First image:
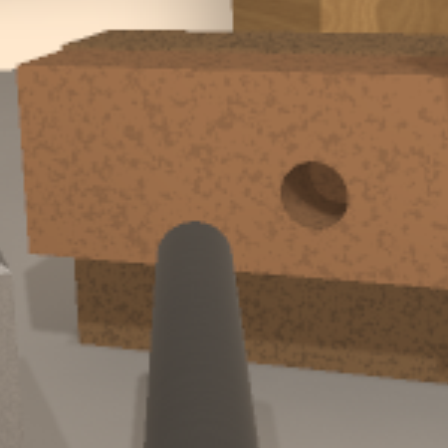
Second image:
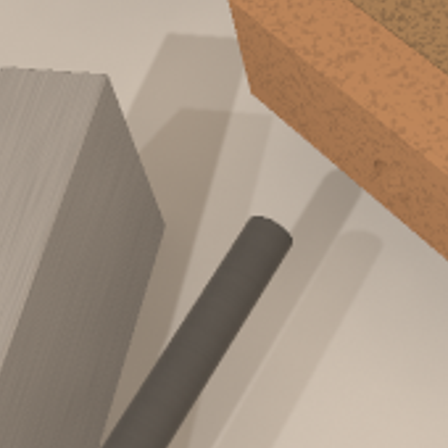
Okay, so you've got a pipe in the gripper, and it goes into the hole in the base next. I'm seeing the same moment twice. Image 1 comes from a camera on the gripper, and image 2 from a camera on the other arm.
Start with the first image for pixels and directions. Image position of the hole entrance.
(314, 195)
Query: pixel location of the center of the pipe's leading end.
(194, 258)
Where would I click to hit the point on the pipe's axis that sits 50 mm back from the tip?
(200, 418)
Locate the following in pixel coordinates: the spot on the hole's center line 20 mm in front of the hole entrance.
(271, 235)
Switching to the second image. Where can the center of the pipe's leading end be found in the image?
(270, 232)
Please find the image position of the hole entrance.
(391, 180)
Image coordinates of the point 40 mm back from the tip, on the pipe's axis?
(162, 403)
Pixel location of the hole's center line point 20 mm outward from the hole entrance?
(314, 241)
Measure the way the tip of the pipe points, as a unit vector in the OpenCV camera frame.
[0.42, -0.74, 0.53]
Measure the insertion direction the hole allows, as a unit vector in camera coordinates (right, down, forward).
[0.72, -0.58, 0.37]
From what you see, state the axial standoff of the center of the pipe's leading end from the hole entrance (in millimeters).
24 mm
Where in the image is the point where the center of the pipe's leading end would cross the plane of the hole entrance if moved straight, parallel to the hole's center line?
(360, 162)
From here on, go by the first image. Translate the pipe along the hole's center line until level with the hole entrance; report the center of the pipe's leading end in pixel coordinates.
(252, 209)
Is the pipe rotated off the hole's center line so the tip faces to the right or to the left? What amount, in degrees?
Left, 22°
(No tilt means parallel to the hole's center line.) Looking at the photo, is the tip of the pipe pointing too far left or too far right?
It's pointing too far left.
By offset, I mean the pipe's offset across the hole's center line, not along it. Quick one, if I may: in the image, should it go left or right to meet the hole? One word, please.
right
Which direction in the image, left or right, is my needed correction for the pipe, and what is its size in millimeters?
Right, 9 mm
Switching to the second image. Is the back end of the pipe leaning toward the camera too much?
Yes
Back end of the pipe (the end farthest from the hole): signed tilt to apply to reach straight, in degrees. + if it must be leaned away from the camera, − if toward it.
12°
